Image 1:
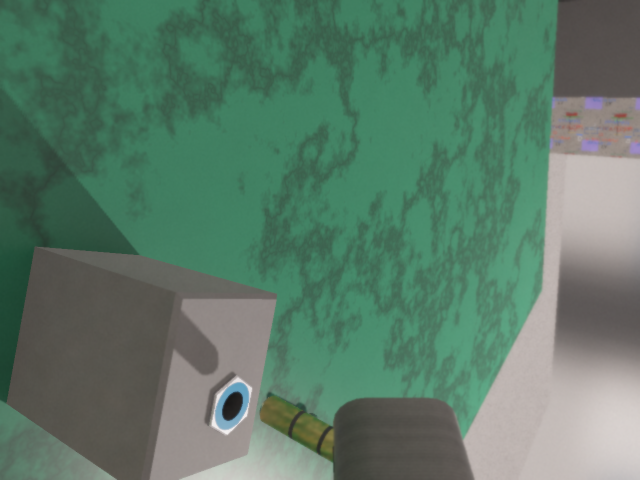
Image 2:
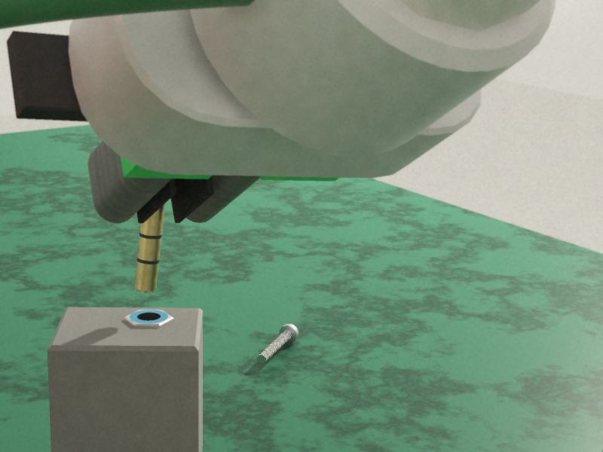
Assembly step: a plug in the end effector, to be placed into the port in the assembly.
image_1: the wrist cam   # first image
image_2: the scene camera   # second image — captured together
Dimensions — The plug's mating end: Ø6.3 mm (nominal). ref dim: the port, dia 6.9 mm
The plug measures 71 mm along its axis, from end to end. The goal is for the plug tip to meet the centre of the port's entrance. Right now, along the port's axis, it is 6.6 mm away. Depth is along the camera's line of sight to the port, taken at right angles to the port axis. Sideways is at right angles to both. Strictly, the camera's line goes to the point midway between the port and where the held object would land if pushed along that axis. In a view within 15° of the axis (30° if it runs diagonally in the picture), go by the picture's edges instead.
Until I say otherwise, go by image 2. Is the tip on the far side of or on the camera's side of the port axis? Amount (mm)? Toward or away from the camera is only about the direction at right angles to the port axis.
4 mm to the far side
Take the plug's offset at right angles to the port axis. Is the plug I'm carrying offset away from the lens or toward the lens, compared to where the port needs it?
It's offset away from the lens.
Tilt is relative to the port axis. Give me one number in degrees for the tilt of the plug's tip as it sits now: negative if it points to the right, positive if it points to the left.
+6°
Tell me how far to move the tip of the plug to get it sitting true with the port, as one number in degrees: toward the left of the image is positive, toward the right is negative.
-6°
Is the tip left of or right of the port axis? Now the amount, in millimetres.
1 mm left
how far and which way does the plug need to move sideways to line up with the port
1 mm right
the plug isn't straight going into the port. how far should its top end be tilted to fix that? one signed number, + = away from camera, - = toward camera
-2°
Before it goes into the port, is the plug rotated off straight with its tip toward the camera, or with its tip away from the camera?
It's rotated with its tip toward the camera.
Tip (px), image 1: (265, 406)
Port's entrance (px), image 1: (232, 406)
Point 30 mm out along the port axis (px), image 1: (341, 456)
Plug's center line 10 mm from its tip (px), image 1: (300, 426)
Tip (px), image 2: (144, 290)
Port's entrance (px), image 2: (148, 316)
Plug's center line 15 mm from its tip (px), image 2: (150, 241)
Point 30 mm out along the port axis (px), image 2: (147, 217)
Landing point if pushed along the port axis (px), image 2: (145, 312)
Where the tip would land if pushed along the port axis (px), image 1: (244, 397)
